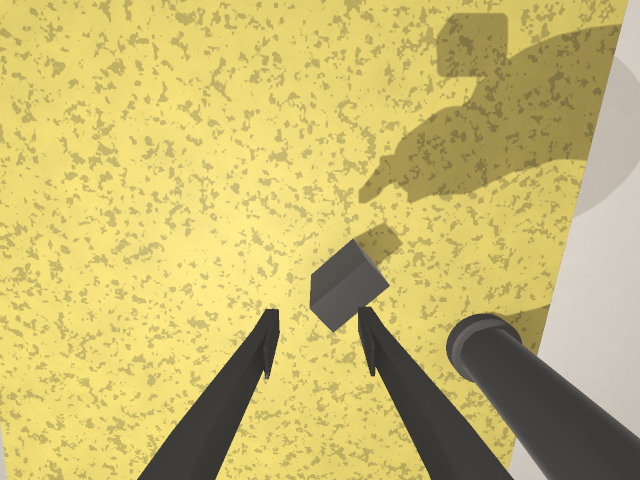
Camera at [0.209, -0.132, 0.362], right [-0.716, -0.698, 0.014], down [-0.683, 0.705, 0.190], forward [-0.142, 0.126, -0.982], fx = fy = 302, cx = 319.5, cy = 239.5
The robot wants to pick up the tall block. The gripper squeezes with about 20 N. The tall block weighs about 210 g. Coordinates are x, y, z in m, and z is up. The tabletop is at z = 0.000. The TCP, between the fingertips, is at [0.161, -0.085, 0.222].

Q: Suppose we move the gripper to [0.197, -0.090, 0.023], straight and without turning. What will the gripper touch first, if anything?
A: Nothing

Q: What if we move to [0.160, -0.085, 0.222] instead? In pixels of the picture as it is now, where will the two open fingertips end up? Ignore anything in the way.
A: [281, 322] and [359, 320]

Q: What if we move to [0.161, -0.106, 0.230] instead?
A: [308, 298] and [393, 296]

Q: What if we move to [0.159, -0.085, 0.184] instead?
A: [288, 294] and [351, 293]

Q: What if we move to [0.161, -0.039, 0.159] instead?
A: [246, 324] and [300, 322]

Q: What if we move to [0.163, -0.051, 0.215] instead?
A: [235, 356] and [308, 354]

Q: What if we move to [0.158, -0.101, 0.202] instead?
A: [307, 288] and [377, 286]

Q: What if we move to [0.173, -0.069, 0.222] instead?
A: [239, 326] and [317, 324]

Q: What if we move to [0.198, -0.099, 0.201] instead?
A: [252, 241] and [324, 239]
